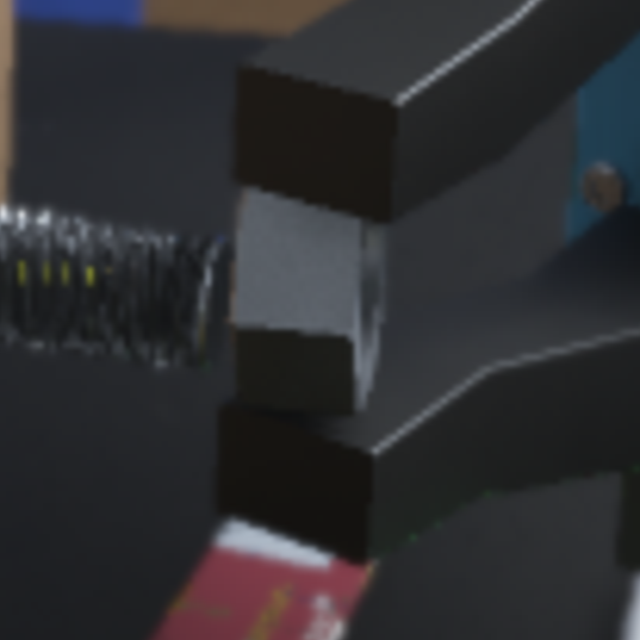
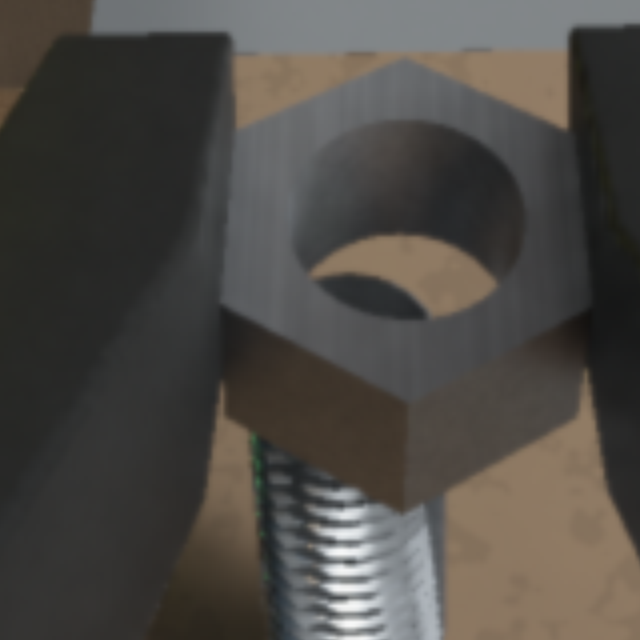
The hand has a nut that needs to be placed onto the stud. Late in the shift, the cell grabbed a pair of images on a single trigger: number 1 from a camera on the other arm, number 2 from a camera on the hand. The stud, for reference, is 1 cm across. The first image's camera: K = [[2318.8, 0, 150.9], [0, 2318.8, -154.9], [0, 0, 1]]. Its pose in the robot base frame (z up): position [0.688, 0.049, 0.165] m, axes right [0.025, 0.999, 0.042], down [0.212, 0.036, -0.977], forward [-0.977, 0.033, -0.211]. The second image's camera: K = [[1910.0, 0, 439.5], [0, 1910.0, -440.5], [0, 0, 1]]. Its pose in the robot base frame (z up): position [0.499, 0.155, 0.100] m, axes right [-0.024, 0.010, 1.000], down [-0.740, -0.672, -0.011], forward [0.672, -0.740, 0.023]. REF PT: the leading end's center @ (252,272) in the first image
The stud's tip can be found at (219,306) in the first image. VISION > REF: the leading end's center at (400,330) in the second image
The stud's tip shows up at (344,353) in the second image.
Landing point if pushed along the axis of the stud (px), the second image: (401,359)
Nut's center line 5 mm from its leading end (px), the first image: (321,279)
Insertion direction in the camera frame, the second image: [0.00, 0.84, 0.54]
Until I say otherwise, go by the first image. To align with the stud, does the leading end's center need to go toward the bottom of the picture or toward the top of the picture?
Down
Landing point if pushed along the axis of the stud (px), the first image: (222,268)
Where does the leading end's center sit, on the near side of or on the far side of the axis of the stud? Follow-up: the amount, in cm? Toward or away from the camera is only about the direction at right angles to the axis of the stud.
Near side, 0.07 cm
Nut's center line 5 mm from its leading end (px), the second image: (404,263)
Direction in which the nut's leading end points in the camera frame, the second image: [-0.04, 0.84, 0.55]
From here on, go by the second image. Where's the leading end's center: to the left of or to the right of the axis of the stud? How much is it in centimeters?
Right, 0.27 cm
